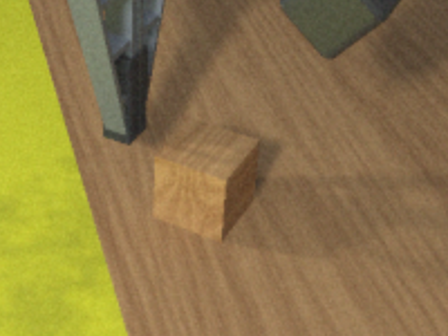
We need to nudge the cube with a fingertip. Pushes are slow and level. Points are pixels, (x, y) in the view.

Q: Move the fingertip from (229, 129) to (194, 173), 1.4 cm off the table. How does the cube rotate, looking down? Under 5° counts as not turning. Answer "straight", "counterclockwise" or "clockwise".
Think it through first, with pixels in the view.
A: In the view, it goes mostly down.
The center of mass is at (206, 179).
The push's line passes left of the center of mass.
Pushing down, left of the center of mass, turns it counterclockwise.
Answer: counterclockwise
